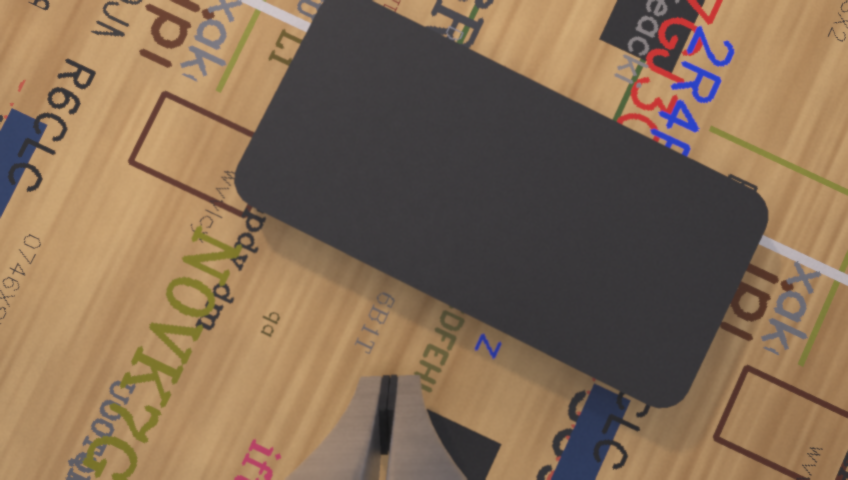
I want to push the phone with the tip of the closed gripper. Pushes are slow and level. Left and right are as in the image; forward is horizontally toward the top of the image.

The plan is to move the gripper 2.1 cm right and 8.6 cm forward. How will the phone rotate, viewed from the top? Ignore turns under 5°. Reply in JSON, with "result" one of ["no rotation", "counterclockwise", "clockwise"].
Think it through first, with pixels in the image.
The push goes from (391, 395) to (458, 114).
In the image, it goes mostly up.
The center of mass is at (499, 198).
The push's line passes left of the center of mass.
Pushing up, left of the center of mass, turns it clockwise.
Answer: {"result": "clockwise"}

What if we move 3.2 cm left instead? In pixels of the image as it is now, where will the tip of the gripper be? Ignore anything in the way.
(286, 395)

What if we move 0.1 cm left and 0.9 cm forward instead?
(388, 364)

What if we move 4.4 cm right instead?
(535, 395)
